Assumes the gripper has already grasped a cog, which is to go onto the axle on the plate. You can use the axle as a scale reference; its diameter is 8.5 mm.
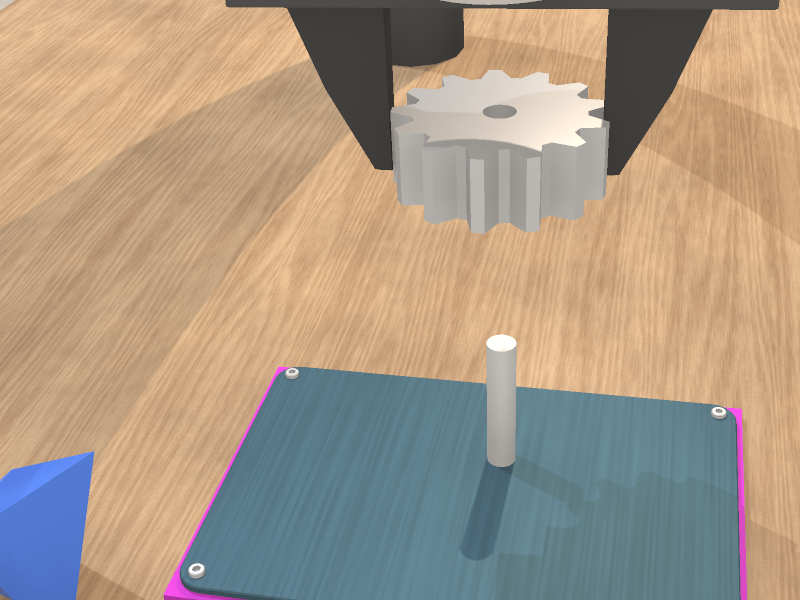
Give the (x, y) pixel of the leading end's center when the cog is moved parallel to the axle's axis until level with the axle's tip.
(499, 342)

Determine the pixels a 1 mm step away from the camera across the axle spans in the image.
2.0

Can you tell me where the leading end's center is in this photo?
(499, 182)

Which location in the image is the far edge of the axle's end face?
(501, 334)

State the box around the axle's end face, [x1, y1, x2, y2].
[486, 334, 516, 351]

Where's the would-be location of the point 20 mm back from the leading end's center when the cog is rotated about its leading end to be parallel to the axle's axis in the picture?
(499, 111)

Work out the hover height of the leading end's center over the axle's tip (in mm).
51.1 mm

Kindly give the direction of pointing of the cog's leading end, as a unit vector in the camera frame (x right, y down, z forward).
[0.05, 0.85, 0.53]

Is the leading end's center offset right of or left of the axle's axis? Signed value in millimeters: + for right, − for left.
-0.4

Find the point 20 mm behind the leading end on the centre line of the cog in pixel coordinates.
(499, 111)

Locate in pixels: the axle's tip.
(501, 343)
